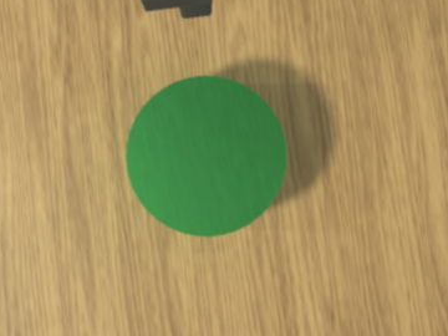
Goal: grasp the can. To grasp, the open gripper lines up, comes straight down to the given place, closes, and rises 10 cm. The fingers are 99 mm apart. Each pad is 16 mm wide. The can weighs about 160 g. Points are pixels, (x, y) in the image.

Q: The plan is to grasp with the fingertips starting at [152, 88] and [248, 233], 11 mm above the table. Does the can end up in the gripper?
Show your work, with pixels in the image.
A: Way in: clear.
The fingers overlap it by 24 mm from their tips.
Width at the pads: 84 mm
Once gripped, the pads press on it head-on.
Weight: about 160 g
Center of mass: [206, 155], 5 mm horizontally from the middle of where it's gripped
The pads can hold that.
Answer: Yes
